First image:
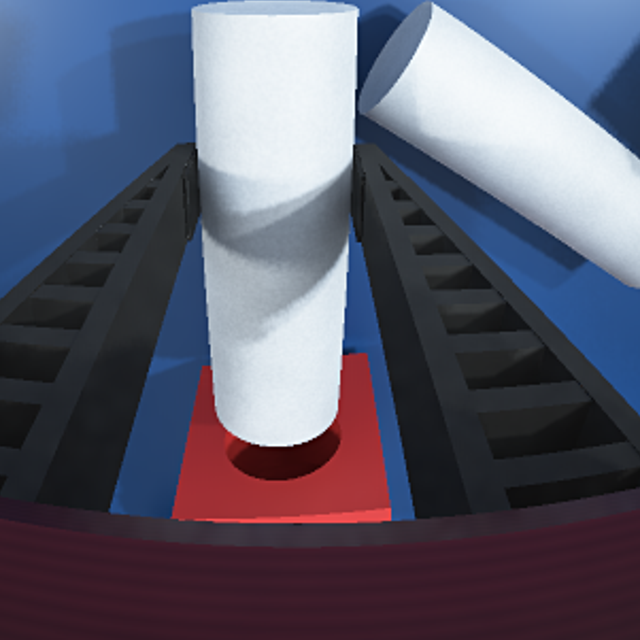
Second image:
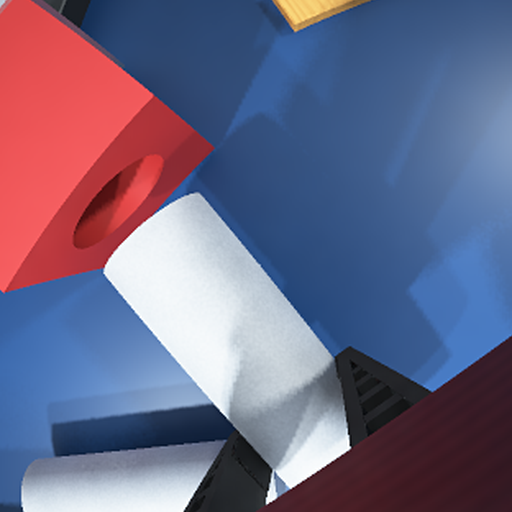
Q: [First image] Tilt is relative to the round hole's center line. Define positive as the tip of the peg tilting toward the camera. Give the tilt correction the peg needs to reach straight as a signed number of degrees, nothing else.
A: 2
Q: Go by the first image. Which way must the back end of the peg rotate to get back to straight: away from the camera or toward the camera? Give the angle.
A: Away from the camera, 2°
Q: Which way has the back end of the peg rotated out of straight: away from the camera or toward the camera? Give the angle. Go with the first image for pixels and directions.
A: Toward the camera, 2°
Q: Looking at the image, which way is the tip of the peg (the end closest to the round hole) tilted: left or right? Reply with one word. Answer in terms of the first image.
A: left
